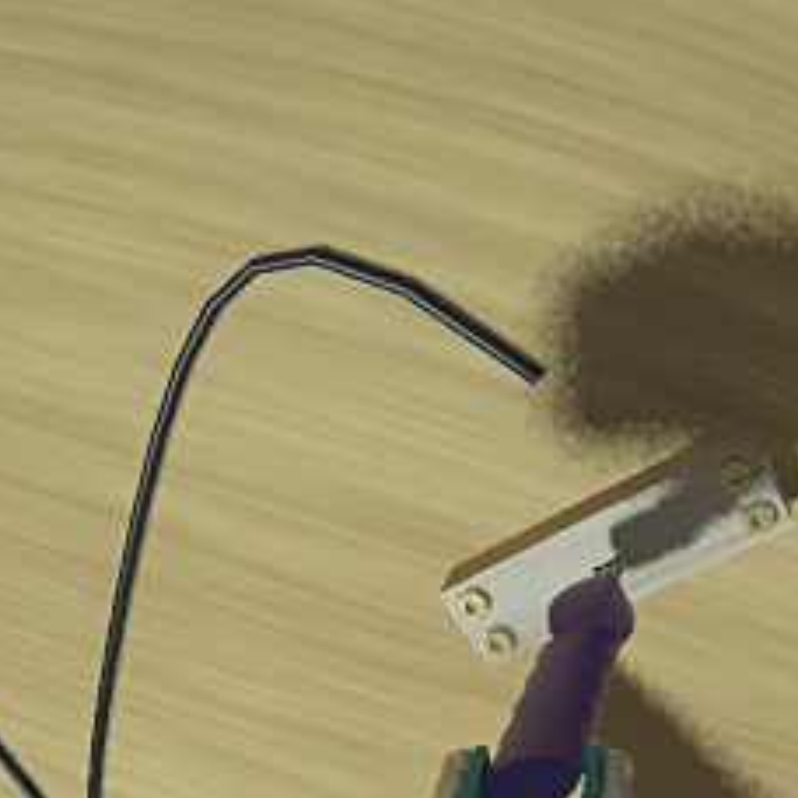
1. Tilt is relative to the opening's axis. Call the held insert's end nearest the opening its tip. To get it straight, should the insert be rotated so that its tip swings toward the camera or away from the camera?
Toward the camera

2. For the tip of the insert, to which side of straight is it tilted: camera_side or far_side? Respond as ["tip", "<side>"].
["tip", "far_side"]

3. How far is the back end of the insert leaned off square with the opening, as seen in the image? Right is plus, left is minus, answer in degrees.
-4°

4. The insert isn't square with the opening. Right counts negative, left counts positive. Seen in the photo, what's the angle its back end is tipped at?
4°
